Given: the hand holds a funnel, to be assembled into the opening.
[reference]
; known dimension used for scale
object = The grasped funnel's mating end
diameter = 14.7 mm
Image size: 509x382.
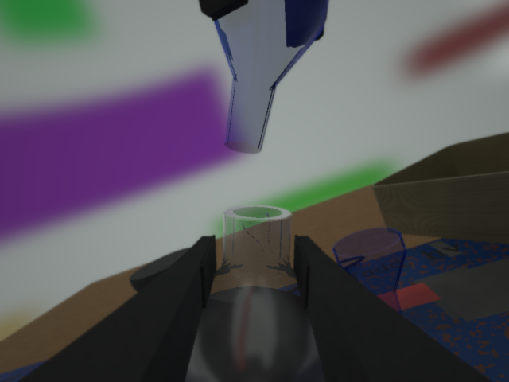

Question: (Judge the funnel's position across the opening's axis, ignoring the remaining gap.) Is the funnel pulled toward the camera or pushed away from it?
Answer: pulled
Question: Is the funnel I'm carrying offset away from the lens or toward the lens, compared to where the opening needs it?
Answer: It's offset toward the lens.
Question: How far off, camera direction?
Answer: 6.1 mm too close to the camera.
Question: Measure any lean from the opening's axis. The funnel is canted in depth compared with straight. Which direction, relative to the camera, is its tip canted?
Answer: Toward the camera
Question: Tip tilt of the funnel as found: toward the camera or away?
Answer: As found, the tip is tilted 16° toward the camera.
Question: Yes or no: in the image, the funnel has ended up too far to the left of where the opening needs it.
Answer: Yes
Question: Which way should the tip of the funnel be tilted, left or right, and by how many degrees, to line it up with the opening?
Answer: Right, 8 degrees
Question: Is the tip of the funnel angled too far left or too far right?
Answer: Too far left
